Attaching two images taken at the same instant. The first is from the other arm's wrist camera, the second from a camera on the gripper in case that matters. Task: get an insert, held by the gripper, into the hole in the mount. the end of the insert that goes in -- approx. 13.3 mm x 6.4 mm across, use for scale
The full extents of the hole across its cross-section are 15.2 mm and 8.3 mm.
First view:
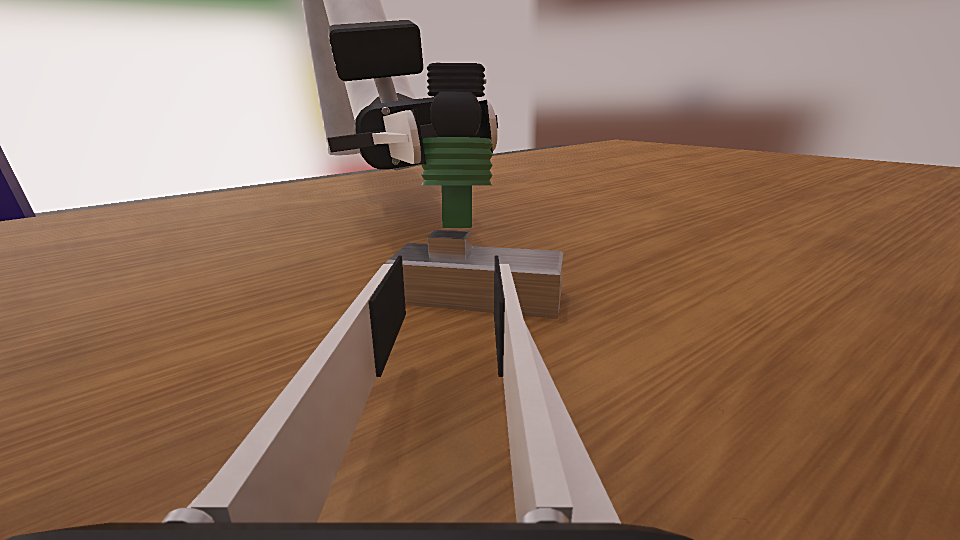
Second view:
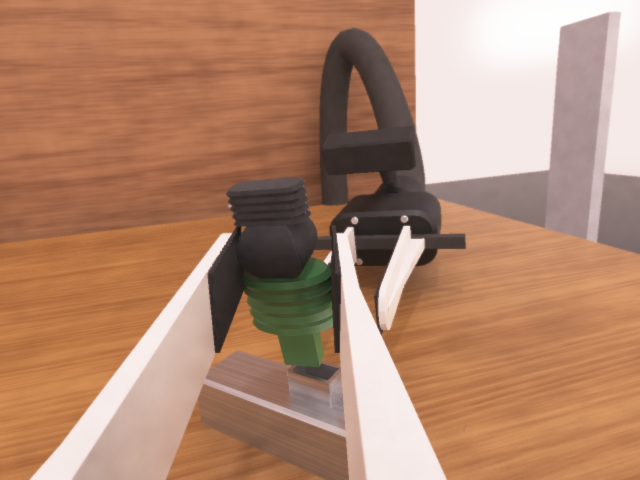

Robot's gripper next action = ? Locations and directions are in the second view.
Swing the insert's back end 6° to the right and 9° away from the viewer, pivoting on its tip. Turn it 15° clockwise, as seen from its back end. Shift the insert 0.4 cm to the right and 0.1 cm toward the viewer. Then slide it straight in.
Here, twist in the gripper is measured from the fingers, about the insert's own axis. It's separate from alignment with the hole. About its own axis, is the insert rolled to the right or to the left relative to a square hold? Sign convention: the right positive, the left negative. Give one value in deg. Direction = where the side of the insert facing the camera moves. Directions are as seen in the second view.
-16
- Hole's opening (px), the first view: [449, 234]
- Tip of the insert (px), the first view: [457, 227]
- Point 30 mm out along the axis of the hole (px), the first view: [444, 168]
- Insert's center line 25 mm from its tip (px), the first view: [456, 170]
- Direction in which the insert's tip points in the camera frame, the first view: [0.00, 0.97, 0.23]
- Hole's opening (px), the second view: [315, 368]
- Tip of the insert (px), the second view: [305, 360]
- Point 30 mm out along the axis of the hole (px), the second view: [309, 292]
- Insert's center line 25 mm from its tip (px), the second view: [291, 303]
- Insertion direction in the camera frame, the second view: [0.07, 0.96, 0.26]
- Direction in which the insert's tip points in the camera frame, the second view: [0.16, 0.89, 0.41]
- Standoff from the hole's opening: 0.3 cm
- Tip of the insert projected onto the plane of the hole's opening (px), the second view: [305, 368]
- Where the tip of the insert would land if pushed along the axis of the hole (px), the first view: [457, 233]
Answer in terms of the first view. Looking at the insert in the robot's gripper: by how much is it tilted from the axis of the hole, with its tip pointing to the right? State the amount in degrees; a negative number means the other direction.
-3
